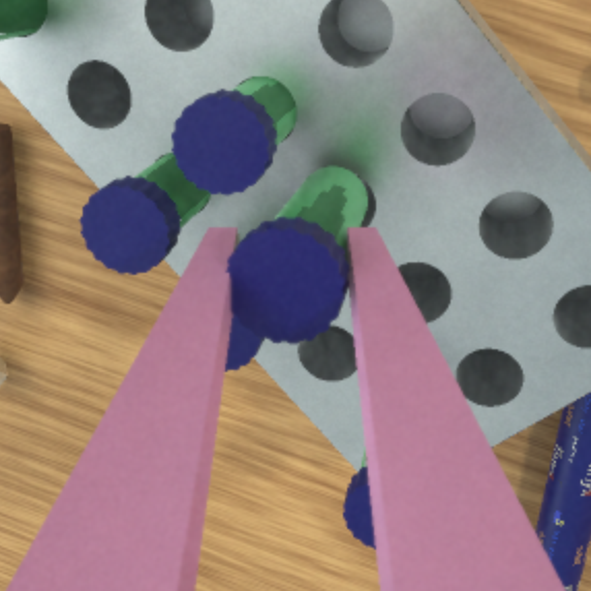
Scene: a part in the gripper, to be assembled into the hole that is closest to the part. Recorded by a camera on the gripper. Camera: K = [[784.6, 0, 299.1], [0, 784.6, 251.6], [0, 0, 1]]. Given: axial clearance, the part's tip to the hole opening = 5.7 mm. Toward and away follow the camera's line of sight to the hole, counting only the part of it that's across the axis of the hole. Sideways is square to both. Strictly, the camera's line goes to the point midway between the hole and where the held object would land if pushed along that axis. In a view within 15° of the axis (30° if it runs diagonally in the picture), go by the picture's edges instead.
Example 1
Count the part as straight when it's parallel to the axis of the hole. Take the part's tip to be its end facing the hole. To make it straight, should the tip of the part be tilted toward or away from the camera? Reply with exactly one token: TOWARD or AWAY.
TOWARD
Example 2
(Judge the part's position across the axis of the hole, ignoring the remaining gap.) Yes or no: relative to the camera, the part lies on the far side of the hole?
No
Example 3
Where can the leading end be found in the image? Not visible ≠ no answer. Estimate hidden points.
(333, 199)
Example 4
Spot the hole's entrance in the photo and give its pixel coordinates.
(341, 204)
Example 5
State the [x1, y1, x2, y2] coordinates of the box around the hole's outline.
[307, 171, 376, 237]
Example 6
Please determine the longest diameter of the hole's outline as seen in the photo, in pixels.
69
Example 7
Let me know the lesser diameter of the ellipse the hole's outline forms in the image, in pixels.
65
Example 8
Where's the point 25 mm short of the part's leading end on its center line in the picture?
(319, 224)
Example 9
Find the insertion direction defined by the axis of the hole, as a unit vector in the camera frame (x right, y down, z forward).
[0.20, -0.36, 0.91]
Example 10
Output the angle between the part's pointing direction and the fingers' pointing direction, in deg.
15
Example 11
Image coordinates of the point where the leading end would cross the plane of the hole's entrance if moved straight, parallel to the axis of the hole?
(337, 193)
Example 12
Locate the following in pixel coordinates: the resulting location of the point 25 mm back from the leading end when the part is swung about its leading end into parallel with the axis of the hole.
(316, 231)
